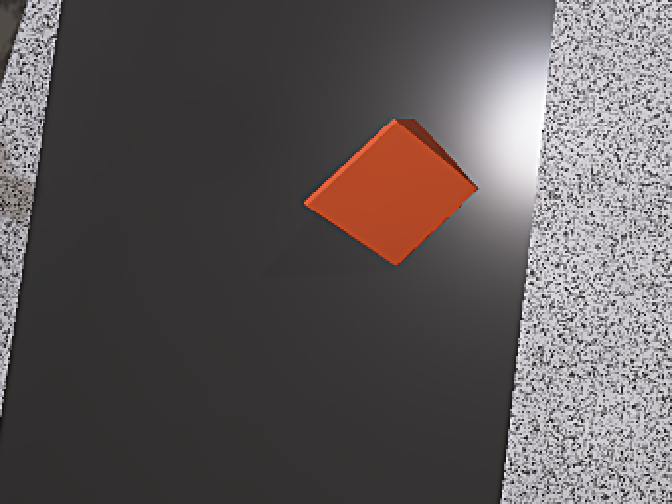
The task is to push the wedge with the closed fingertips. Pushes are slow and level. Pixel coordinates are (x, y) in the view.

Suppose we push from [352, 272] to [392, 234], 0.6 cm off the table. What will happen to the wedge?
It slides, and turns counterclockwise by about 15° (seen from above).
